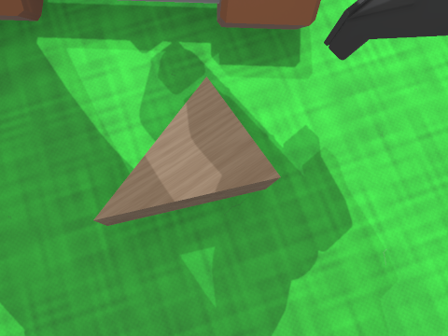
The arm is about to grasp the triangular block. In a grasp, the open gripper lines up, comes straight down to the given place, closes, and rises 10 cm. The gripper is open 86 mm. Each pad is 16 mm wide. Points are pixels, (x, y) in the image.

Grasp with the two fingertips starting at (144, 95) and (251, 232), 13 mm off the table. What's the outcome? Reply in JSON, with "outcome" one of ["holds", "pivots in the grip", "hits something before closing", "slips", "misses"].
{"outcome": "holds"}
